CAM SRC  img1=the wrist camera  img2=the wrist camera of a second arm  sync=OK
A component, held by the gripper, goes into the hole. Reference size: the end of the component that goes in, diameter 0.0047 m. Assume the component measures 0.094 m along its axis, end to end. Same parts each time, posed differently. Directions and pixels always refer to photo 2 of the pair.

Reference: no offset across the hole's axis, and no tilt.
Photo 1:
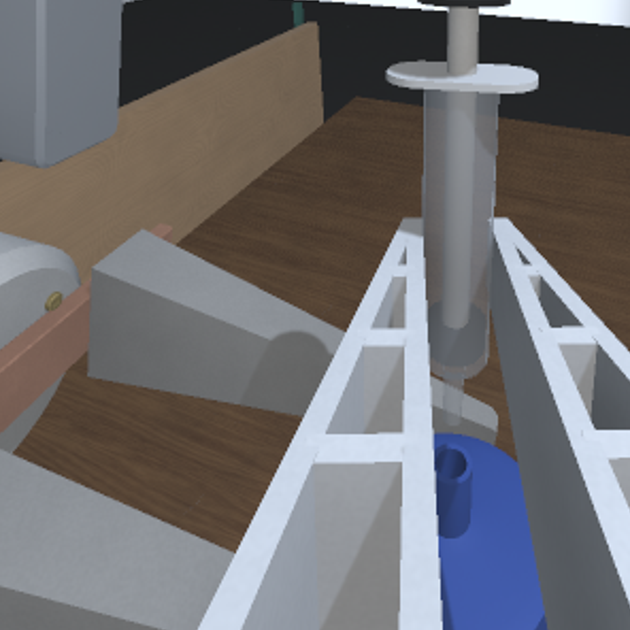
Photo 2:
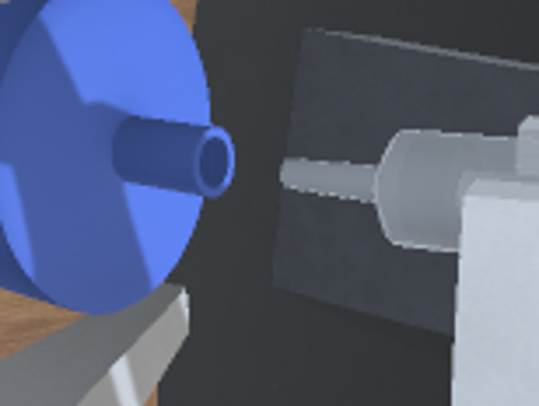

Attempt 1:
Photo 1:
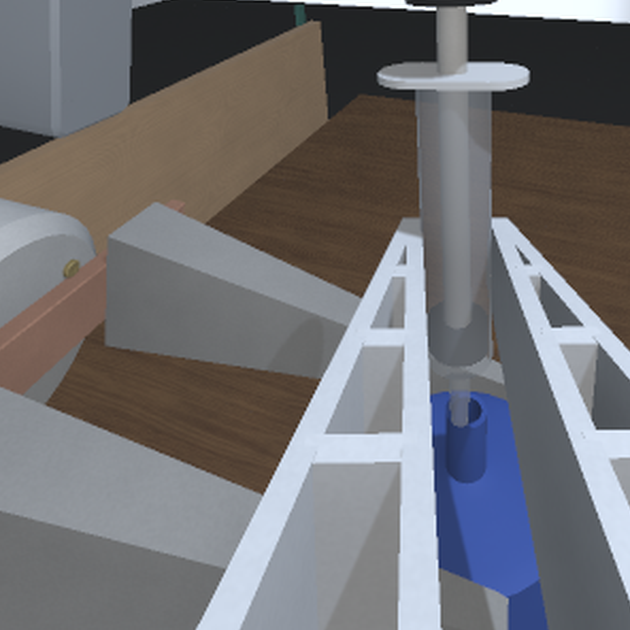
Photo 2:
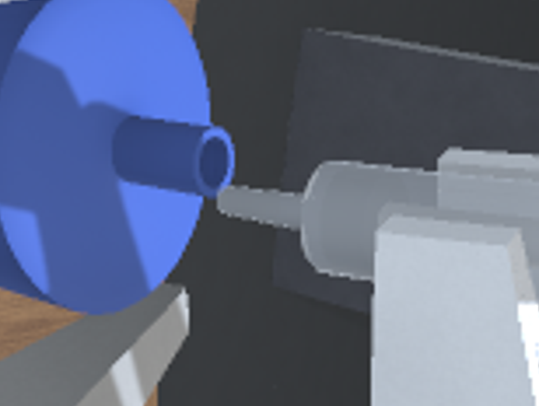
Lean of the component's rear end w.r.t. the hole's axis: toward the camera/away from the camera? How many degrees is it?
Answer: 1.2 degrees toward

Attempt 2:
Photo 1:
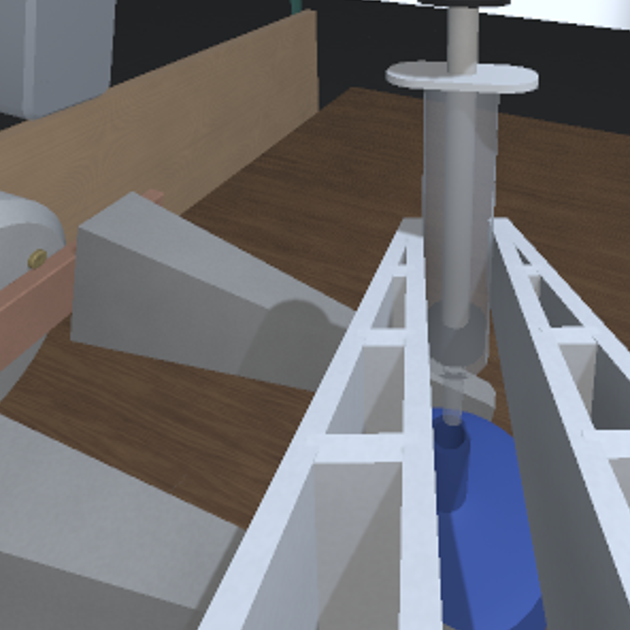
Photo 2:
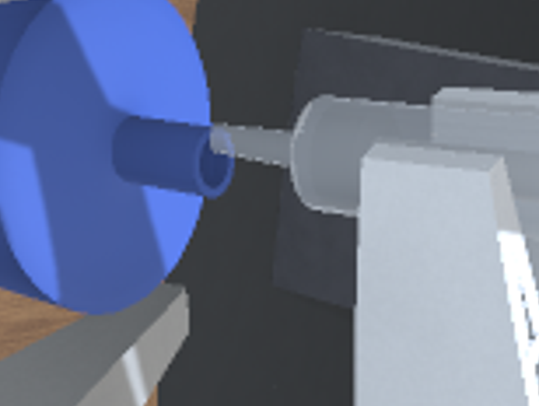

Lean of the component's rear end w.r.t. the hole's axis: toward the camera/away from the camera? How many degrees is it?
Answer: 2.0 degrees toward

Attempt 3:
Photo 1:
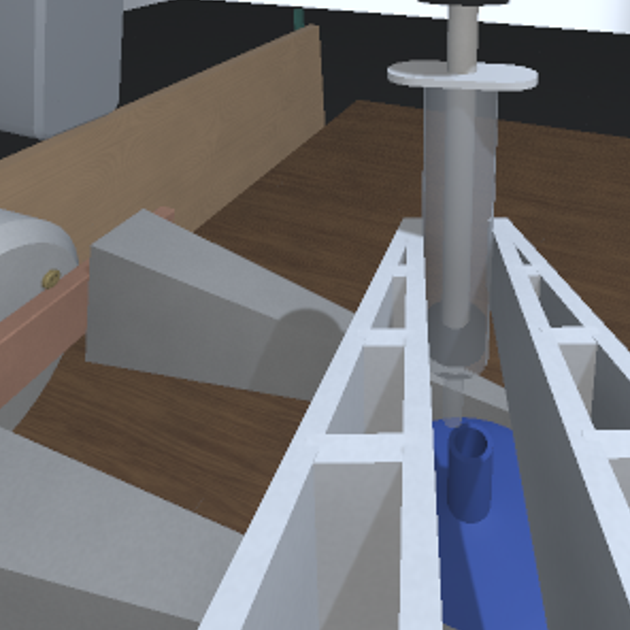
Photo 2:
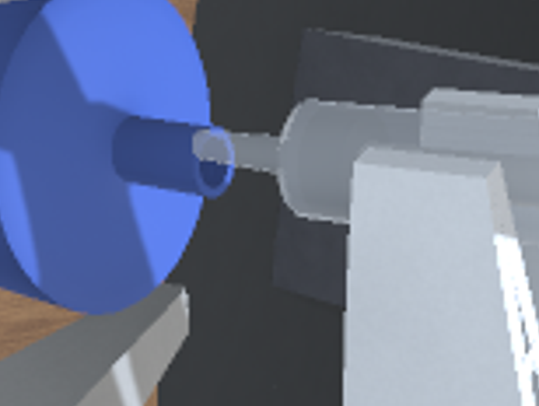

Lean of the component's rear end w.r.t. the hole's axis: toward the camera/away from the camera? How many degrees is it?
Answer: 0.0 degrees

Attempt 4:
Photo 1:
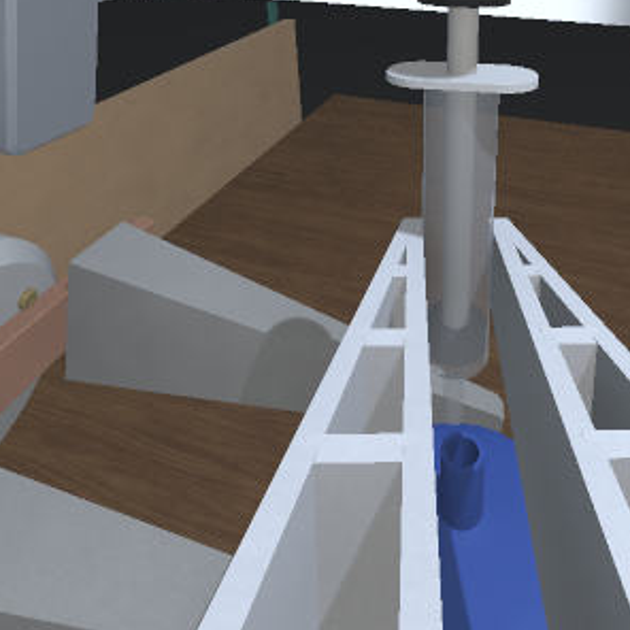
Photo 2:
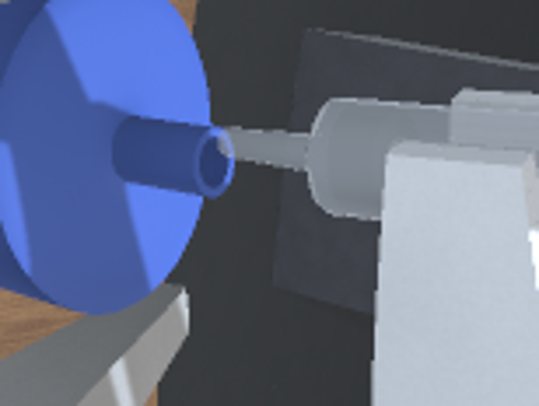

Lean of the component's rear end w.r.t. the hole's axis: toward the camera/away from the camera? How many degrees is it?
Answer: 0.0 degrees

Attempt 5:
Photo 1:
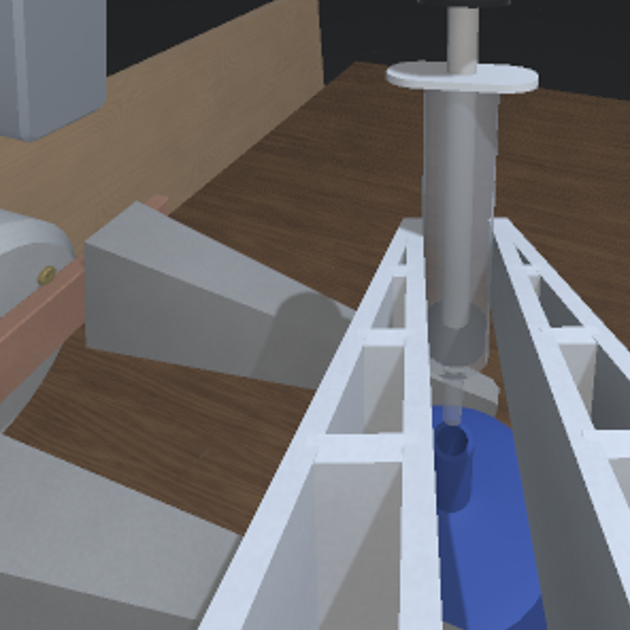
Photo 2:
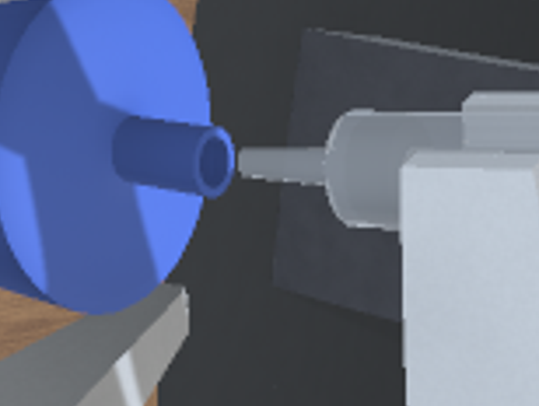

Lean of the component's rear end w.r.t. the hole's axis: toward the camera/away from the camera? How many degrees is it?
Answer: 1.9 degrees toward
